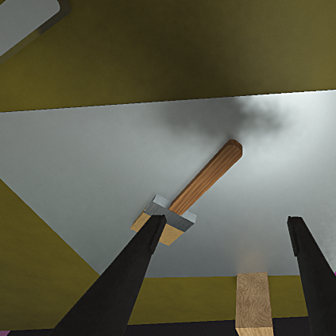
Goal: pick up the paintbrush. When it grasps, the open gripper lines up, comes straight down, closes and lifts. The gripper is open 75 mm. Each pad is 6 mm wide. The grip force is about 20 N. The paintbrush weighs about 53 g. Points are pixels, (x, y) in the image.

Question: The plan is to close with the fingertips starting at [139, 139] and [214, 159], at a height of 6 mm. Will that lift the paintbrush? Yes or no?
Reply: No
